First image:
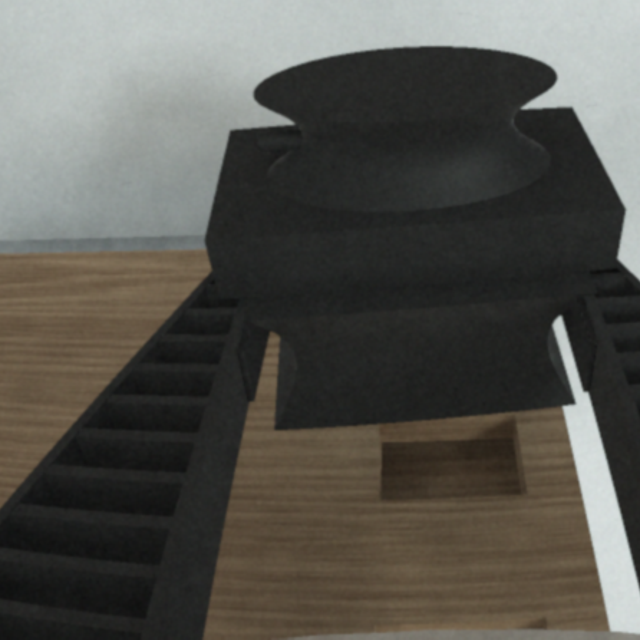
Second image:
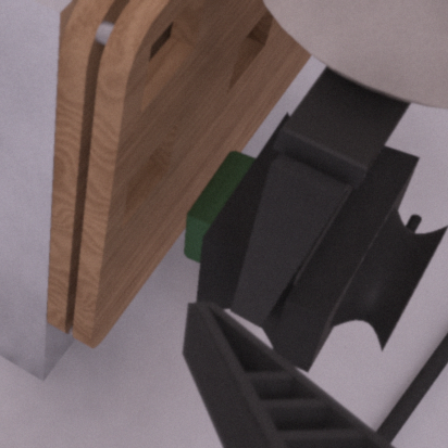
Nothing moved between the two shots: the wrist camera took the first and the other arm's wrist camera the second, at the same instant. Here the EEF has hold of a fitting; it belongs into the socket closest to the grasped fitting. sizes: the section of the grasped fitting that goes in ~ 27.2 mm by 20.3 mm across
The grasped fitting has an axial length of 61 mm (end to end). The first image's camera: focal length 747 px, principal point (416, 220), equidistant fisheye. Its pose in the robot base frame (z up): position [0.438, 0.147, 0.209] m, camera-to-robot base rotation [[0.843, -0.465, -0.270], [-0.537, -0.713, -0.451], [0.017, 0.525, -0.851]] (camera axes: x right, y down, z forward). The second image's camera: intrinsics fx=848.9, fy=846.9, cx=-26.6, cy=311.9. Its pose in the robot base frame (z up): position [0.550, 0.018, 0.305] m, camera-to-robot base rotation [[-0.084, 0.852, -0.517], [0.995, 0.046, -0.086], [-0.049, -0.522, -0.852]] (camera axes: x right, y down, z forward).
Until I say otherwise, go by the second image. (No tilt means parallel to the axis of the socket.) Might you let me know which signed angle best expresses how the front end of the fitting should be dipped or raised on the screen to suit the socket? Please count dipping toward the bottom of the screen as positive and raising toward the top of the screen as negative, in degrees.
-3.8°

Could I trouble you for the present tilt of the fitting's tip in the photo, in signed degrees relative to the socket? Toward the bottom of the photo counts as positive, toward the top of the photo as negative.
+3.8°

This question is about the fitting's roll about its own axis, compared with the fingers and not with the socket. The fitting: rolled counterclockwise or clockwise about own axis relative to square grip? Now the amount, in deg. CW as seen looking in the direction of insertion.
3.7° counterclockwise

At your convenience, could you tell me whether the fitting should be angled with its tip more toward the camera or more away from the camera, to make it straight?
Toward

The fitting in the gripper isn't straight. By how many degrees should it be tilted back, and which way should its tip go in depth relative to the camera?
4.0°, tip toward the camera

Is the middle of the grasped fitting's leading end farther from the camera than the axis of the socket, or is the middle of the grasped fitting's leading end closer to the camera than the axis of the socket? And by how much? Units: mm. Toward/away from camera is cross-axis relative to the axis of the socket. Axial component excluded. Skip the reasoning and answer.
9 mm farther

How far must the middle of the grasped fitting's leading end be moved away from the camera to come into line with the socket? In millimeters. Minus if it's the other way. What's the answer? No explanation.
-9

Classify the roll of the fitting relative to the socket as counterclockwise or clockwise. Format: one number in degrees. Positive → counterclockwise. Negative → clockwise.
3.7

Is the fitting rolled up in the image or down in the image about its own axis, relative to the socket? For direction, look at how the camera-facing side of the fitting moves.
down
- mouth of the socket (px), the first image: (450, 455)
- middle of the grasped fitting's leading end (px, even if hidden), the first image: (418, 372)
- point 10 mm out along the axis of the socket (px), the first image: (450, 422)
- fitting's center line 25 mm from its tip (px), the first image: (414, 273)
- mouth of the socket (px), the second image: (149, 176)
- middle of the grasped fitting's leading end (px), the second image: (206, 203)
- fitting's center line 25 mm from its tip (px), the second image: (287, 235)
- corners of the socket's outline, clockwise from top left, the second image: (179, 120), (168, 169), (121, 230), (128, 183)
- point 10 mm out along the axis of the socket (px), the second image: (180, 190)
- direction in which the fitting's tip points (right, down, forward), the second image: [-0.80, -0.42, 0.42]
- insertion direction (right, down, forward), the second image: [-0.81, -0.48, 0.34]
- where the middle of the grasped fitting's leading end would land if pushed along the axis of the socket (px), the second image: (156, 179)
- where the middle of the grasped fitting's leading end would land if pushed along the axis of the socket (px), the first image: (420, 430)

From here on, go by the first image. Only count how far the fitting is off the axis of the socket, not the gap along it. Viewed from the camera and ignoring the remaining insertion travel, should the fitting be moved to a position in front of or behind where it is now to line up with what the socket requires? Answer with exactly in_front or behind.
in_front
